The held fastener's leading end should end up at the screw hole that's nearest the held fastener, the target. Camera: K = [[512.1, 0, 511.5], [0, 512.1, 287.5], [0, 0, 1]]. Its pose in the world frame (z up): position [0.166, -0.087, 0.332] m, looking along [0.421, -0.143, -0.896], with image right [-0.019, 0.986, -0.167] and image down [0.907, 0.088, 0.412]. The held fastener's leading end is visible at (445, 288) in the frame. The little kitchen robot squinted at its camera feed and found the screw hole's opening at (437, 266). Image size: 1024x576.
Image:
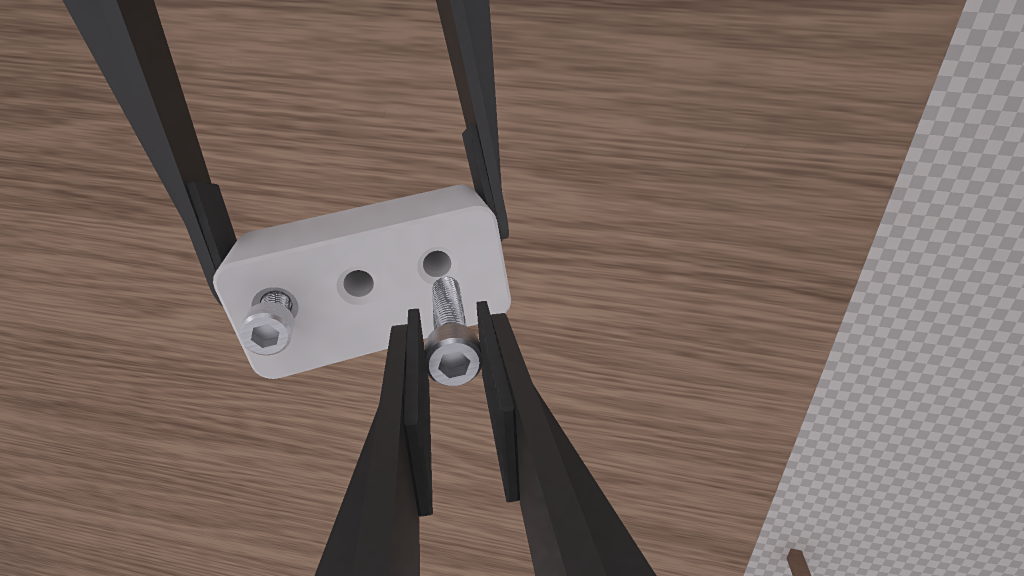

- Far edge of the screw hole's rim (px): (442, 278)
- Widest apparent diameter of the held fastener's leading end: 27 px
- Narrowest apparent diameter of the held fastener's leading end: 24 px
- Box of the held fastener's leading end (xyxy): [432, 275, 459, 300]
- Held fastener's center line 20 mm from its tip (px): (449, 321)
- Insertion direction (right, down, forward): [-0.26, -0.40, 0.88]
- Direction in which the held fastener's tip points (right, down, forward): [-0.16, -0.41, 0.90]
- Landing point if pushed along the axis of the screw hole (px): (440, 274)
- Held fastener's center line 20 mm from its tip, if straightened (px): (457, 320)
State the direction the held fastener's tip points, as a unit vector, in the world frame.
[0.01, -0.32, -0.95]
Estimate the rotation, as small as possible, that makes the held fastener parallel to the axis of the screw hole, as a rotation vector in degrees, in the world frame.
[-6, 0, 0]
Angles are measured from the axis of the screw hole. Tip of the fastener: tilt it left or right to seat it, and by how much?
Left by 5.5°
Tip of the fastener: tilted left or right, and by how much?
Right by 5.5°
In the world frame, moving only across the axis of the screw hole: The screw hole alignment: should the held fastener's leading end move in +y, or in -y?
-y
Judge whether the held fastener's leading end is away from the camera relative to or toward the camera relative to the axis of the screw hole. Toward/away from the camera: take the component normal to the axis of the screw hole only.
Away
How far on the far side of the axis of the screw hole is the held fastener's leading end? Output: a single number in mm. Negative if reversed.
2.8
